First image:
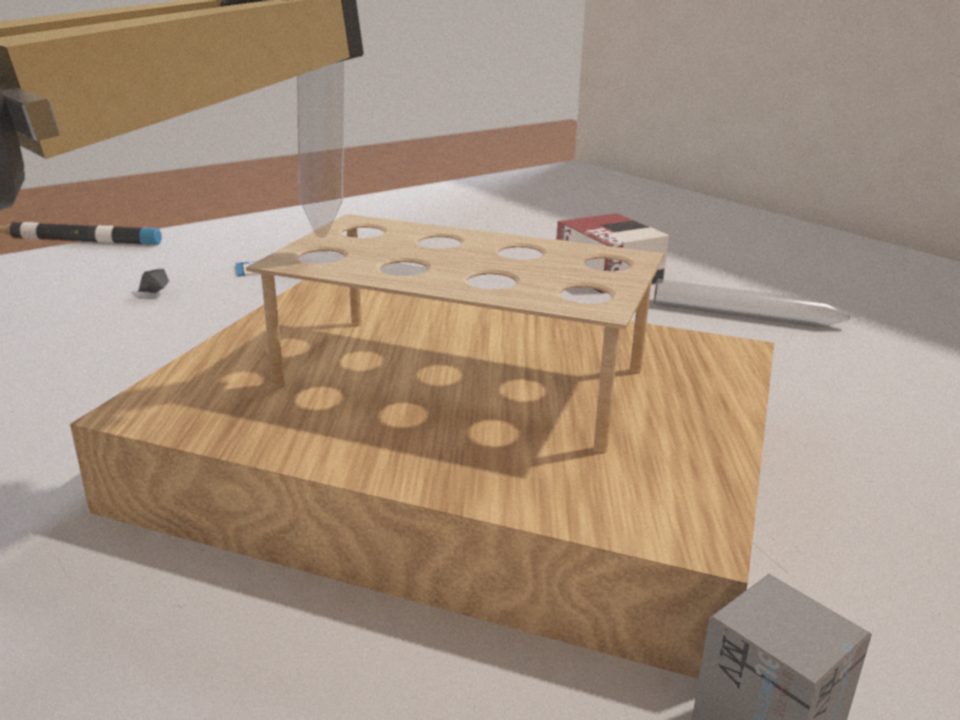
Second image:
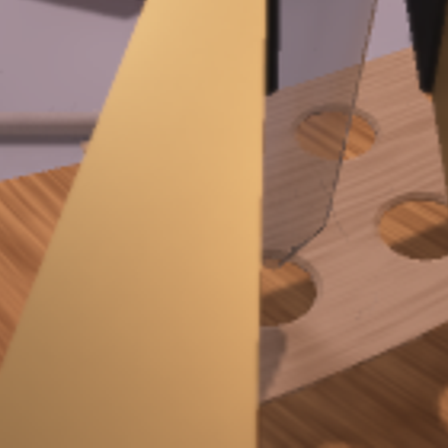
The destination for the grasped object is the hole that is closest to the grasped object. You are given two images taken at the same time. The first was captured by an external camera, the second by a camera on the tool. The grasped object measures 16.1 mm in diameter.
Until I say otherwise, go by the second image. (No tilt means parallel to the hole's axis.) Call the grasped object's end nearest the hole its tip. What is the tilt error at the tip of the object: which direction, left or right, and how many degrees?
Left, 6°
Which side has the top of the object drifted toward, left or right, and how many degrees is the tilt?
Right, 6°
